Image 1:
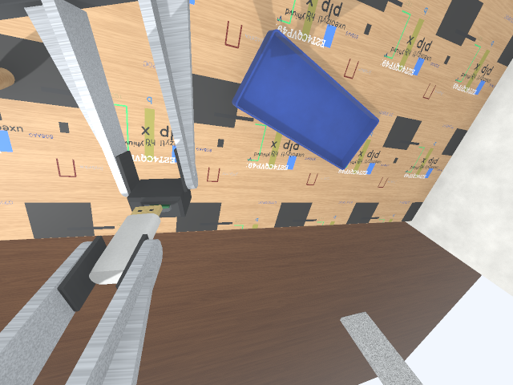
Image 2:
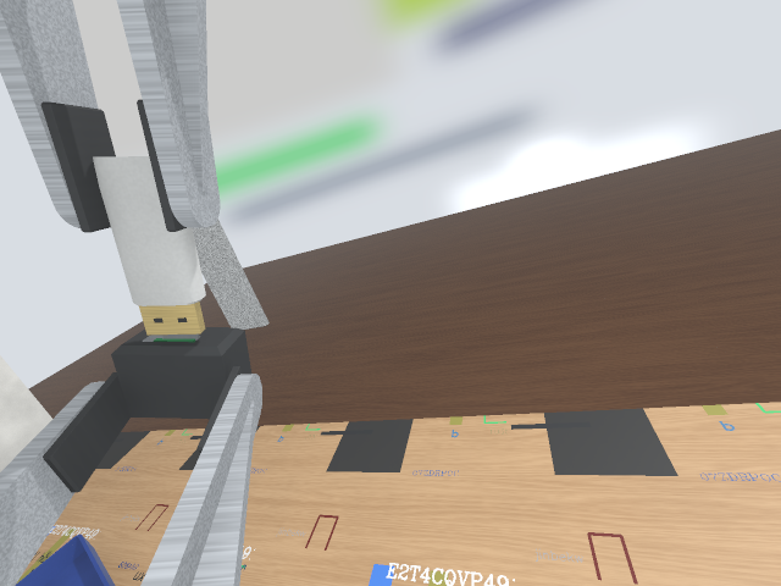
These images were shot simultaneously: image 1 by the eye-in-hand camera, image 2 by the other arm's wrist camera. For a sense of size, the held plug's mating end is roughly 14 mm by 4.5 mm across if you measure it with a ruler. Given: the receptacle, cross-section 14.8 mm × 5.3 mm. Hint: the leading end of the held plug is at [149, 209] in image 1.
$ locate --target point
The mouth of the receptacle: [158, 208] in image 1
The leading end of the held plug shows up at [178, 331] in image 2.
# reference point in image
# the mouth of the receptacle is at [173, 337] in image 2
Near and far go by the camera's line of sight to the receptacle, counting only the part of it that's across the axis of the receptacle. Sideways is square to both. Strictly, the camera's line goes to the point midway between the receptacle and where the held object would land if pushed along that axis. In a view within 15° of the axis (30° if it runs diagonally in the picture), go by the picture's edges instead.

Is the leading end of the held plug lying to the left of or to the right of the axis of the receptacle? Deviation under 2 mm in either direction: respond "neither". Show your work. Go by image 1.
Leading end at [149, 209], receptacle at [158, 208]
Gap along the axis ≈ 3.0 mm
Pushed straight in, it lands at [151, 205]
Its miss has a component of 7.2 px to the left
Scale that way ≈ 1.89 px/mm
Offset = 7.2 / 1.89 = 3.8 mm
Answer: left
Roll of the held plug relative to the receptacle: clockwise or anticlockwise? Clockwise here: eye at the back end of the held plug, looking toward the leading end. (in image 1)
anticlockwise
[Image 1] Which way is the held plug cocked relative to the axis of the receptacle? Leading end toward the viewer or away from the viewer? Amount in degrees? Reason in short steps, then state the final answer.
Leading end at [149, 209]
30 mm back along its center line: [126, 250]
If it were straight, that would be at [126, 251]
The difference has a component of 0.7 px toward the viewer
At about 1.53 px/mm, that's 0.7 / 1.53 = 0.5 mm
Its back end leans asin(0.5 / 30) = 1° that way, so its leading end points away from the viewer
Answer: away, 1°
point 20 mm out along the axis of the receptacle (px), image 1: [145, 233]
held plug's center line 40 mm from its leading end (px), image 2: [139, 174]
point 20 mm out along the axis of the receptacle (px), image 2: [157, 267]
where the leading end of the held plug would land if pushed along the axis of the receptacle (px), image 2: [180, 340]
